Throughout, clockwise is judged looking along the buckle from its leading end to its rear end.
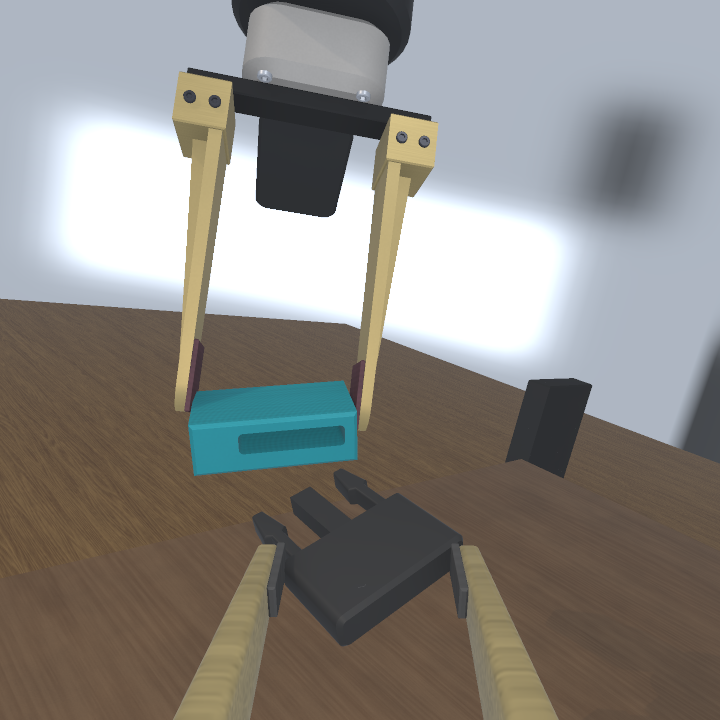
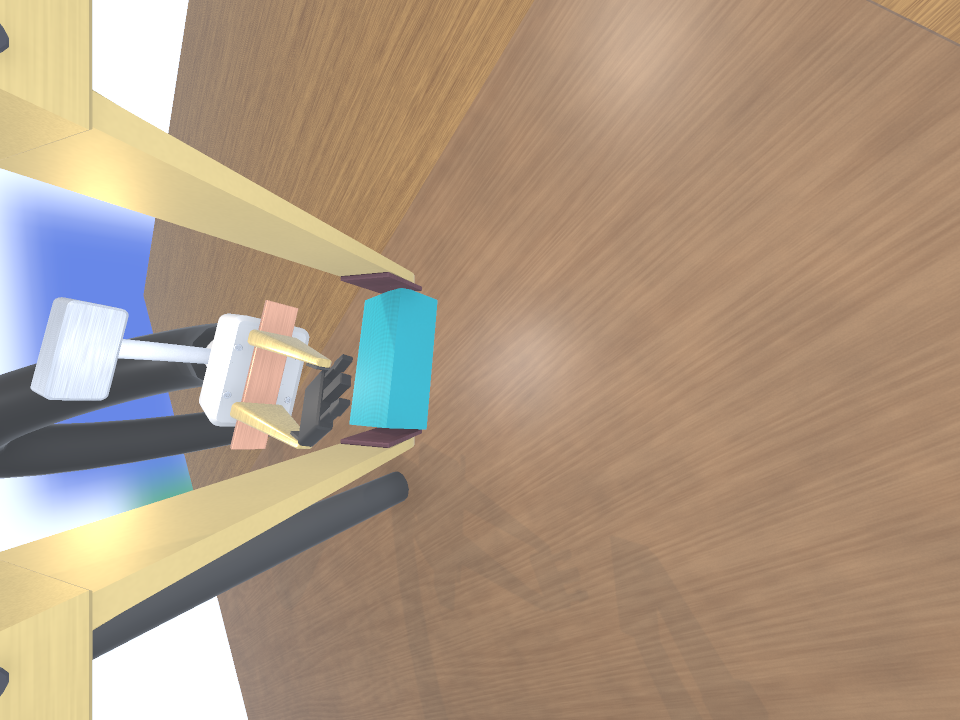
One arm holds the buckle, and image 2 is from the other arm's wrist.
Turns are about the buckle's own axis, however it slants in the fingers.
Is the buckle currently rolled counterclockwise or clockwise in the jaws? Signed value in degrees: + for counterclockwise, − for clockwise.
-9
